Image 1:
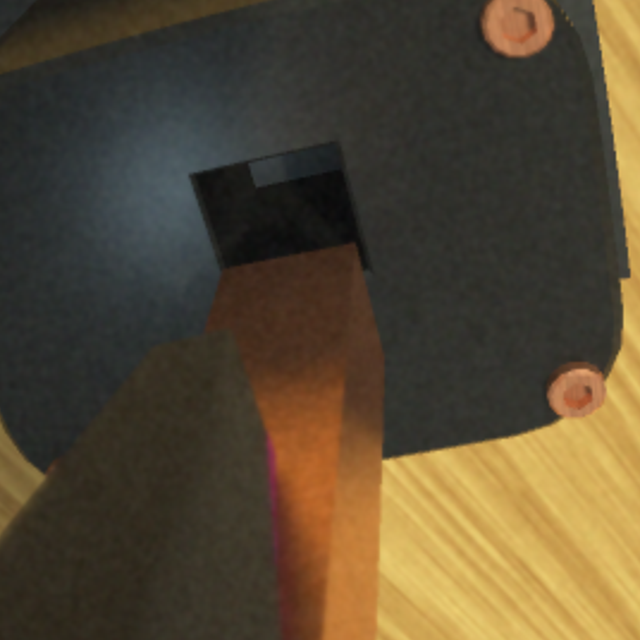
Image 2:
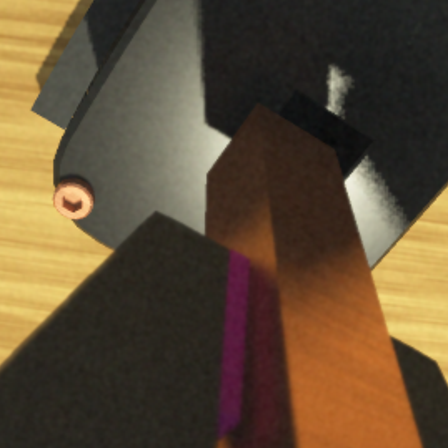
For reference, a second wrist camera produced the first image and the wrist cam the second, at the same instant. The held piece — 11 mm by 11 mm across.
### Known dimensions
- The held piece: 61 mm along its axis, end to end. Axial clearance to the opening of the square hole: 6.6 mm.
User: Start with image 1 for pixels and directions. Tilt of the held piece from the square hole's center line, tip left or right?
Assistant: Right

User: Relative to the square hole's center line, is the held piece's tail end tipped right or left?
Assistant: Left

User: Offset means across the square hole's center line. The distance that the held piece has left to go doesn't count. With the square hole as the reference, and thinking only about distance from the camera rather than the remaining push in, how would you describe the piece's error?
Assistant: Further from the camera than the target

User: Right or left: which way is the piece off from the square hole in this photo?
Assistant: It's off to the right.

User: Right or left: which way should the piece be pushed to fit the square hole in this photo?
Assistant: It should be pushed to the left.

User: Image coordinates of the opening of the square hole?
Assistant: (283, 225)

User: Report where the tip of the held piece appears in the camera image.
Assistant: (305, 314)

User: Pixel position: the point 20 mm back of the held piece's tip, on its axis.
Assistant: (283, 462)

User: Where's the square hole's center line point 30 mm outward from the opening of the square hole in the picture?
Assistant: (255, 442)

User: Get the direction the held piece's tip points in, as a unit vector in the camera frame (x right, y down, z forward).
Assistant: [0.07, -0.55, 0.83]

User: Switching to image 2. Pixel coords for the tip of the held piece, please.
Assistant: (270, 161)

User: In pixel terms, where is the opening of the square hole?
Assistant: (307, 153)

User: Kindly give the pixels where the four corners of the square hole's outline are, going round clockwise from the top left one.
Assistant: (296, 92), (373, 142), (317, 209), (241, 164)

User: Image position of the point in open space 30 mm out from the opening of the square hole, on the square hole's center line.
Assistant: (324, 295)

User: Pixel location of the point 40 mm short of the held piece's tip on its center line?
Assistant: (302, 402)

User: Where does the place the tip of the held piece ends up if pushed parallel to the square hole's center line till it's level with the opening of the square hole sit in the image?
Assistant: (269, 137)

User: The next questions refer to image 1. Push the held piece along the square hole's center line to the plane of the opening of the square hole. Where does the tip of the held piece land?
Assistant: (308, 275)
